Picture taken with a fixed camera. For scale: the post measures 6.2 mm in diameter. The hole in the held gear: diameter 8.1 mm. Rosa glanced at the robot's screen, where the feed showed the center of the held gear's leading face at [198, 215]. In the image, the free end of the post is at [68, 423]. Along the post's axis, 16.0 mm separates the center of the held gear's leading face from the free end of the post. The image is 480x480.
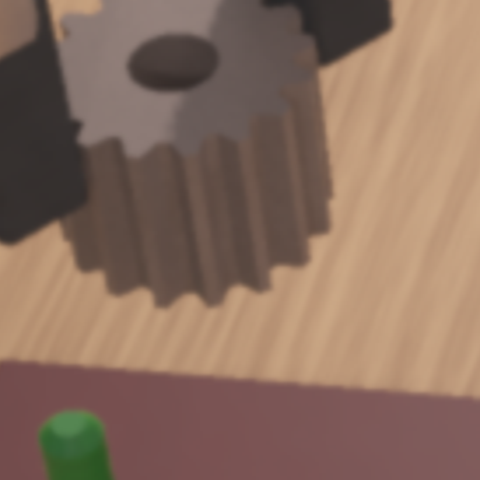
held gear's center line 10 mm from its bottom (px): [184, 130]
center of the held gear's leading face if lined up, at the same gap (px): [41, 297]
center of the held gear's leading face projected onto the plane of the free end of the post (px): [219, 342]
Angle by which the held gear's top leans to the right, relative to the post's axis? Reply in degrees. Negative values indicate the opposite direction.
0.0
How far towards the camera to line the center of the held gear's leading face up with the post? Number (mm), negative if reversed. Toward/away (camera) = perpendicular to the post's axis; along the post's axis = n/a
+7
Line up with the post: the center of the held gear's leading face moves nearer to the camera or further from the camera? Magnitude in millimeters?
7 mm nearer
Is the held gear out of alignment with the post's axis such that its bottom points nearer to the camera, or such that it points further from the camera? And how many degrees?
0.0°
